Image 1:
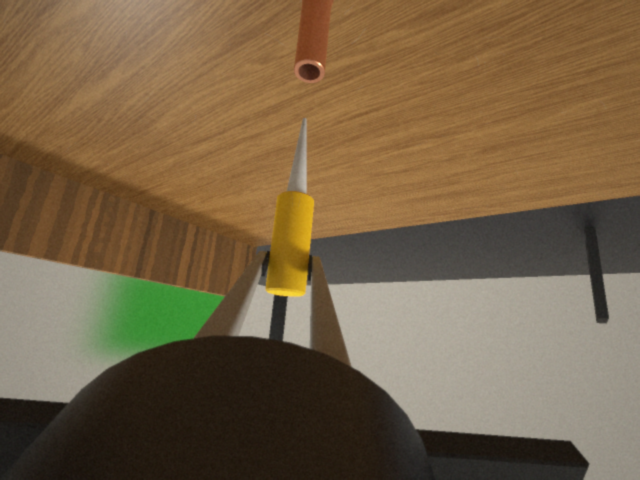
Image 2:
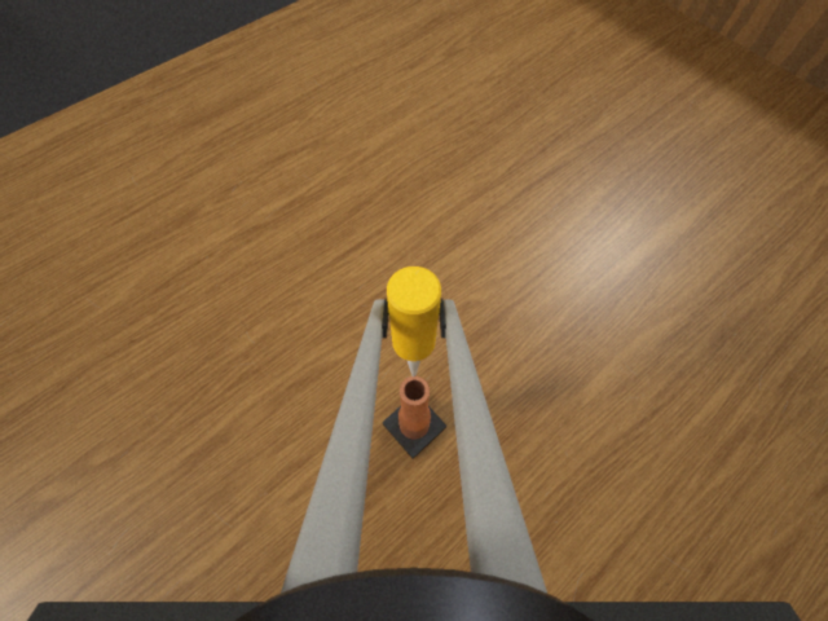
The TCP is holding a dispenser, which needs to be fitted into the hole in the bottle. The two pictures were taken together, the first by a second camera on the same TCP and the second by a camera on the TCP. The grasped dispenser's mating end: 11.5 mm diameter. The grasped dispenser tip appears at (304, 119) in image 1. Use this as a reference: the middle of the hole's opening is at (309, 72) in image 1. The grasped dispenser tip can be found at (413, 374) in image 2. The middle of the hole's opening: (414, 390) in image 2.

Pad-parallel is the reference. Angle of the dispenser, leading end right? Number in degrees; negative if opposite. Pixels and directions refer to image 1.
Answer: 0
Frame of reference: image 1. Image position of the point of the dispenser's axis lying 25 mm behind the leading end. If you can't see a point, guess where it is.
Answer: (300, 157)
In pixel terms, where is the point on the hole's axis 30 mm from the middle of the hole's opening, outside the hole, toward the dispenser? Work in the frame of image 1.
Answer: (304, 113)
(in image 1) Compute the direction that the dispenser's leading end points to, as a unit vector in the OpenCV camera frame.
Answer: [0.08, -0.95, 0.29]
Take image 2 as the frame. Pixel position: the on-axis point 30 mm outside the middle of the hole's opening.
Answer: (414, 375)
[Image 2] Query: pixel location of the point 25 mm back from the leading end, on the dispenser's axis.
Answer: (413, 360)
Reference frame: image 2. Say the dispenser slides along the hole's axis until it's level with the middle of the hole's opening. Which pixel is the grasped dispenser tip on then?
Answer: (413, 391)
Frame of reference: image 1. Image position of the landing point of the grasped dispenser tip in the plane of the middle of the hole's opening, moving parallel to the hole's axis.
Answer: (310, 71)
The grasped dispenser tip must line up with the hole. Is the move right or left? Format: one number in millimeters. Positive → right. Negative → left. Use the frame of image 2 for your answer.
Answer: 0
